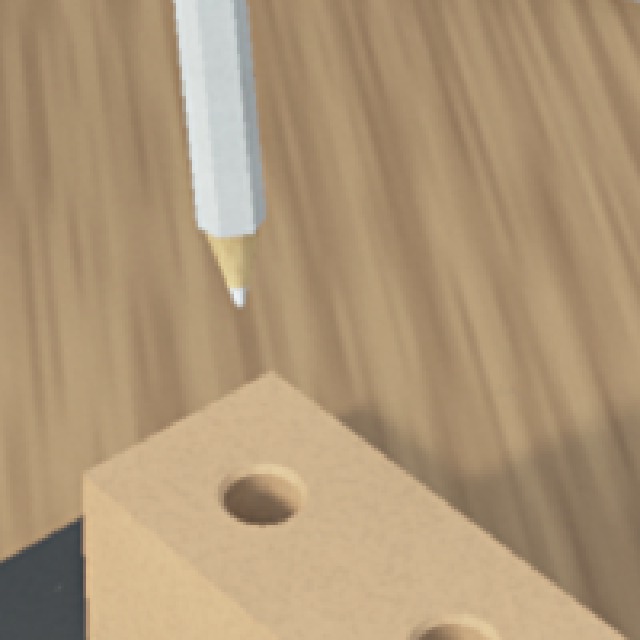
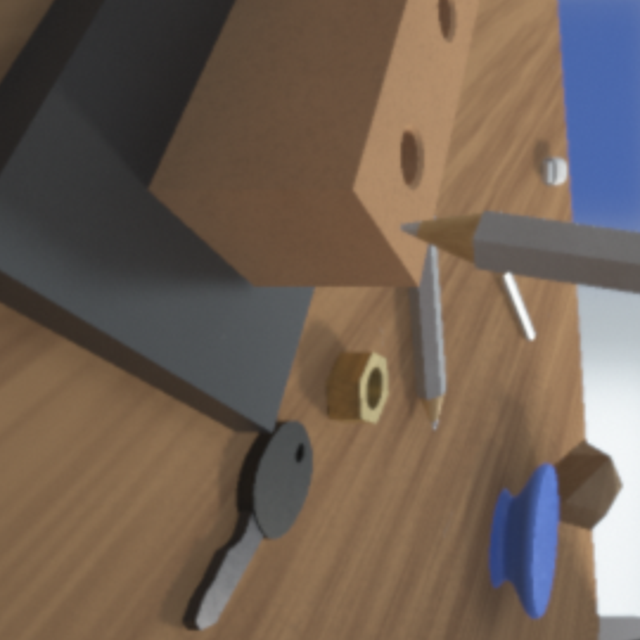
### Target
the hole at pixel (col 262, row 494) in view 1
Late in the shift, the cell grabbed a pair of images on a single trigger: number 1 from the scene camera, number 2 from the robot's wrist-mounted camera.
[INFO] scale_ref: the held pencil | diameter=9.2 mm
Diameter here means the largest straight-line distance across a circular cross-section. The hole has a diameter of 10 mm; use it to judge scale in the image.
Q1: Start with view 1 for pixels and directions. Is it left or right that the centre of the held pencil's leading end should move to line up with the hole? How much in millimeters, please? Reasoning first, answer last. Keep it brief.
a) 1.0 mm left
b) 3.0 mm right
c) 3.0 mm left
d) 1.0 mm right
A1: Leading end at [240, 304], hole at [262, 494]
Gap along the axis ≈ 8.2 mm
Pushed straight in, it lands at [240, 351]
Its miss has a component of 23.0 px left
Scale that way ≈ 7.55 px/mm
Offset = 23.0 / 7.55 = 3.0 mm
So: b

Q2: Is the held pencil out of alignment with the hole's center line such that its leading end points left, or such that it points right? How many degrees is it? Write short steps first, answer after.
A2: Leading end at [240, 304]
30 mm back along its center line: [221, 104]
If it were straight, that would be at [241, 121]
The difference has a component of 20.5 px left
At about 7.7 px/mm, that's 20.5 / 7.7 = 2.7 mm
Its tail end leans asin(2.7 / 30) = 5° that way, so its leading end points right
So: right, 5°

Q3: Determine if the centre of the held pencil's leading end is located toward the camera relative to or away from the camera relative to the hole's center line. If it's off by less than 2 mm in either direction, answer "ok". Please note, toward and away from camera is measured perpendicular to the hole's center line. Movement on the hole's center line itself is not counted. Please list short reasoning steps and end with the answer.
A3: View 1: leading end at [240, 304], hole at [262, 494]
View 2: leading end at [401, 227], hole at [412, 157]
Let g be the gap along the axis, d the offset away from view 1's camera, and s the offset to the right in view 1
s ≈ -3.1 mm
In view 1 it looks 25.4 mm out along the axis: 0.74 g + 0.67 d = 25.4
In view 2 it looks -1.7 mm out along the axis: 0.94 g - 0.33 d - 0.08 s = -1.7
Solving: g = 8.1 mm, d = 29.0 mm
So: away

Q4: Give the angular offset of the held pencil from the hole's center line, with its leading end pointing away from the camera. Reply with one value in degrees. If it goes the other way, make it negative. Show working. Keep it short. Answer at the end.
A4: If it were straight, the held pencil would be seen about 52° from end-on
It's seen about 61° from end-on
Its tail end leans 61 - 52 = 9° away from the camera, so its leading end points toward the camera
So: -9
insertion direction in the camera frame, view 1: [-0.03, 0.83, 0.56]
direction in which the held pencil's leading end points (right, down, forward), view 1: [0.07, 0.90, 0.42]
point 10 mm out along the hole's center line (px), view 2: [468, 157]
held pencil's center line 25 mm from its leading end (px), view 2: [571, 252]
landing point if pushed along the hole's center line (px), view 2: [344, 227]

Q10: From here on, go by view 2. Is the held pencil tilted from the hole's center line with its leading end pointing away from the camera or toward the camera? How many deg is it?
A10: away, 7°

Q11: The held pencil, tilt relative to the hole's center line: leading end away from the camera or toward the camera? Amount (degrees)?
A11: away, 7°
